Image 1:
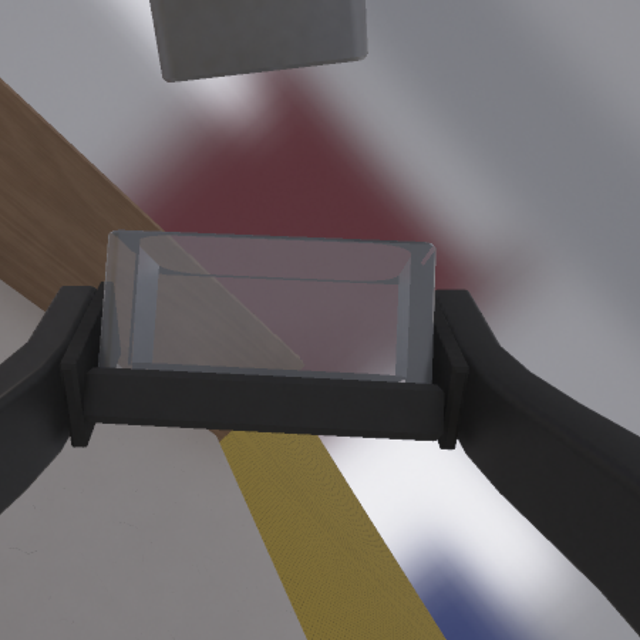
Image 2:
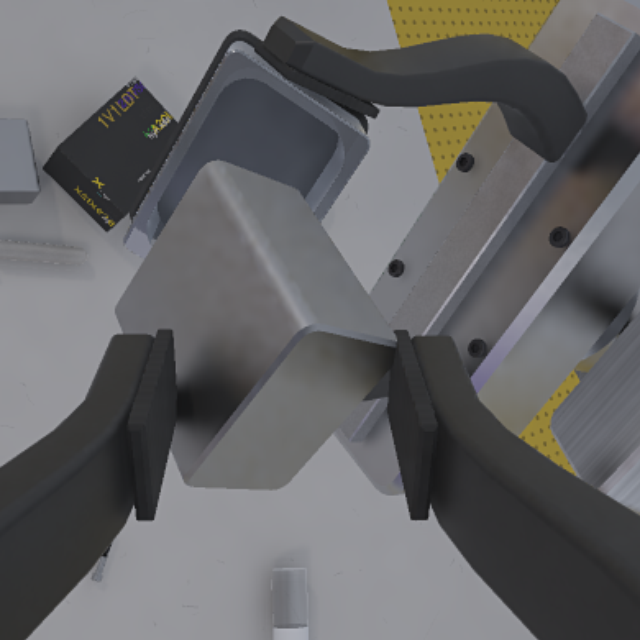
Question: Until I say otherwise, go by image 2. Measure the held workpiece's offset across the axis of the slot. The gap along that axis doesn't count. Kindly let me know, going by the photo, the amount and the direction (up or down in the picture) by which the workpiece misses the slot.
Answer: Down, 0.9 mm
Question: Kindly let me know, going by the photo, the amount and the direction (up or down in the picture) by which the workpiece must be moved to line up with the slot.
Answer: Up, 0.9 mm
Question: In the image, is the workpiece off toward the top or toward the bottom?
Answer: Bottom
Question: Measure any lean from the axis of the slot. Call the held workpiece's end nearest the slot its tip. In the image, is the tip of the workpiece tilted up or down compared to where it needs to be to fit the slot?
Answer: up
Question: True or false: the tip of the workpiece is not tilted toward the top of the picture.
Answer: False
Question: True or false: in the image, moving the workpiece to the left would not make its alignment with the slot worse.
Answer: False
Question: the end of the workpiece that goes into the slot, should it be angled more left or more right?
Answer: right
